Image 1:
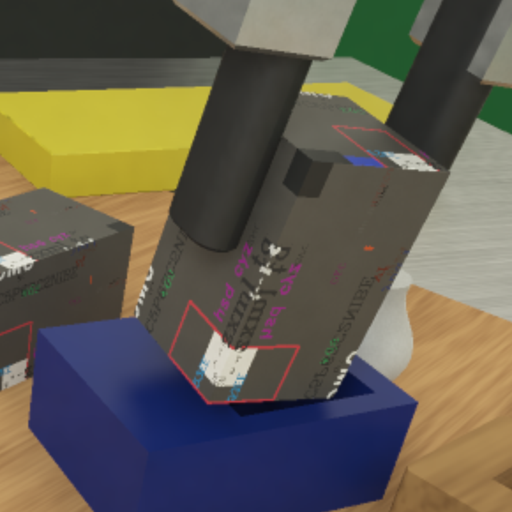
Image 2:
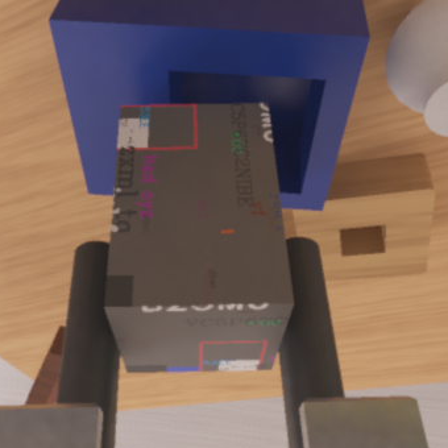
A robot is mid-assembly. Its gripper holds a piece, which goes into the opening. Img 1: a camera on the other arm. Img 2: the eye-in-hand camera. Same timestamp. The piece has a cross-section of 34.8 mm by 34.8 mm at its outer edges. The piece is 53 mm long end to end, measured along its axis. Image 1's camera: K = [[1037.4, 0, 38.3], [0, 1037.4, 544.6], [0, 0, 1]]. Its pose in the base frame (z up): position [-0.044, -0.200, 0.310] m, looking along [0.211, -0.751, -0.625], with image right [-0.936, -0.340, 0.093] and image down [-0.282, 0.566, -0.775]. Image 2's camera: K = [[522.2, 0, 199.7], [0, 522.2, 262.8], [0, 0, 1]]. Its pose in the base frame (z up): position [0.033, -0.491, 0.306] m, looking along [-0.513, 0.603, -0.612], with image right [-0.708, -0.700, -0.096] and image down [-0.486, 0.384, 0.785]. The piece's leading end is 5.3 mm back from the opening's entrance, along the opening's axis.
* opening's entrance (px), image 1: [263, 364]
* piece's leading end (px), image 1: [231, 355]
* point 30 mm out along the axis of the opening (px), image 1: [294, 243]
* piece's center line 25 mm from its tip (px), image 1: [274, 256]
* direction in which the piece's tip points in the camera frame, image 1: [-0.24, 0.72, 0.65]
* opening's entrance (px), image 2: [241, 138]
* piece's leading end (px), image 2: [194, 155]
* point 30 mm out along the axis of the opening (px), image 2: [235, 221]
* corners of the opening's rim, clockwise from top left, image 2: [168, 70], [326, 79], [301, 194], [173, 185]
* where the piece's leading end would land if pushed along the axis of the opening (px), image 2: [196, 142]
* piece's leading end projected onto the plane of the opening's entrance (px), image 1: [227, 375]

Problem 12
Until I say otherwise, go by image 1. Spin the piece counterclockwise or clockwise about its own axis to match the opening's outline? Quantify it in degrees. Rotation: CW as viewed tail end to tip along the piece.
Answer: 0°

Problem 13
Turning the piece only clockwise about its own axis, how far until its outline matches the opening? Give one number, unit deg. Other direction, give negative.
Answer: 0

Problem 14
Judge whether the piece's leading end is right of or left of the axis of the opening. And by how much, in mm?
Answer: 7.6 mm left

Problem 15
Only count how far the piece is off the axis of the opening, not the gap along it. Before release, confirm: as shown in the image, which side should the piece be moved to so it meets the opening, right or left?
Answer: Right

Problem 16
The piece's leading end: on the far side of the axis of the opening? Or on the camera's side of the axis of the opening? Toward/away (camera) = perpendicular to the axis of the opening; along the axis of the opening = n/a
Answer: camera's side

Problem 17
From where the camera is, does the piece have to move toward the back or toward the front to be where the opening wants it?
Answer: back

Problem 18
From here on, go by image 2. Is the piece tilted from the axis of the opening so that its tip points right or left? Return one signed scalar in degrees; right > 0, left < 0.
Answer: -7

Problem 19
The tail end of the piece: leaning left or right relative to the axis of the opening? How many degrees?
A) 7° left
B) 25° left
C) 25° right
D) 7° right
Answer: D
